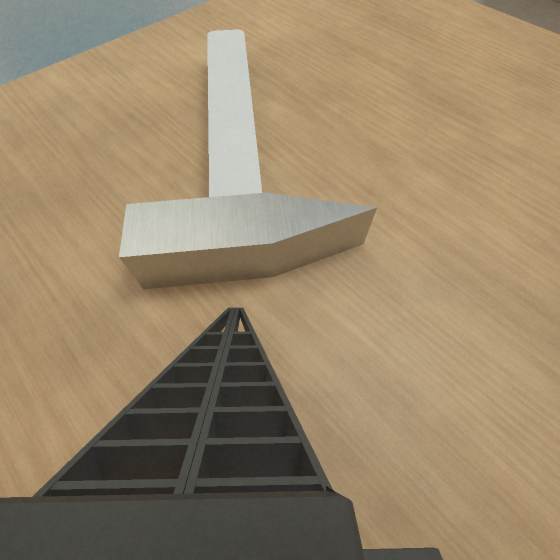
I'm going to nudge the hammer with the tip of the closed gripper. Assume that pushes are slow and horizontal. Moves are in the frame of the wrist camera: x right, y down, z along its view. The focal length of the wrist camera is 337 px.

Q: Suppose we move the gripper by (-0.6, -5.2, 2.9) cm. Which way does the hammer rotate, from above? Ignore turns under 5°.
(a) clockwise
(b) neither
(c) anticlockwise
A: b
